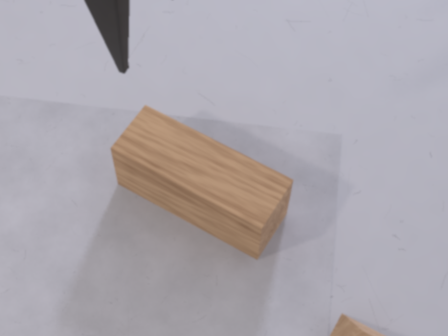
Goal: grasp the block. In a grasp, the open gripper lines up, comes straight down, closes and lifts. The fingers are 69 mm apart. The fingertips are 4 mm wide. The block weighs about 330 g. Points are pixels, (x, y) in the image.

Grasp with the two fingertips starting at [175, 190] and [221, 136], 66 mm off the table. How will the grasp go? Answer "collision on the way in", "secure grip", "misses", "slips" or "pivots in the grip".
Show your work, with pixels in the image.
Way in: clear.
Between the pads: nothing. They close 3 mm short of it.
Answer: misses
